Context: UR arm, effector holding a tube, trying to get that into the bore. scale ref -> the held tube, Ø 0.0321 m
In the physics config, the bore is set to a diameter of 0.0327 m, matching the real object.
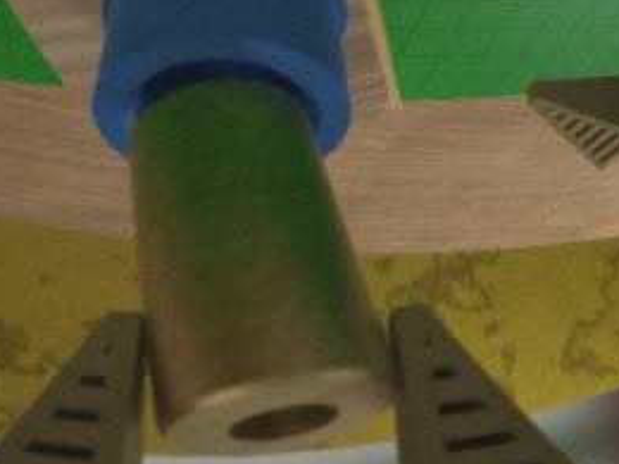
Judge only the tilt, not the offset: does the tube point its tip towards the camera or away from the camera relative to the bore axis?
Away
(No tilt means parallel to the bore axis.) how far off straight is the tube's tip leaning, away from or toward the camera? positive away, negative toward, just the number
+7°
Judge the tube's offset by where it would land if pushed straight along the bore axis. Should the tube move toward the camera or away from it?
away
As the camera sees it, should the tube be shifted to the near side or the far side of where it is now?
the far side
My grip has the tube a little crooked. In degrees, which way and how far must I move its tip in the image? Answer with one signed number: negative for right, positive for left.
-10°
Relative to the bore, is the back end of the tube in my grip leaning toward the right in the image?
Yes
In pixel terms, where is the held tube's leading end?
[220, 143]
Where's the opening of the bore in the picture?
[221, 122]
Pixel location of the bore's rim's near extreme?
[223, 67]
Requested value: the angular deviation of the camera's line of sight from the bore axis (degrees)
54°
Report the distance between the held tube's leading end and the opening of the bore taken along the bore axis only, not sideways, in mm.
6.9 mm
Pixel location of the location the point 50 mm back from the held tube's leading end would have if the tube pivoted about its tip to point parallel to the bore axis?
[212, 422]
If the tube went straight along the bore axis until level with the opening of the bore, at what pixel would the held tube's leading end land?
[220, 113]
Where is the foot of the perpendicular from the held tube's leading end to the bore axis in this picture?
[220, 153]
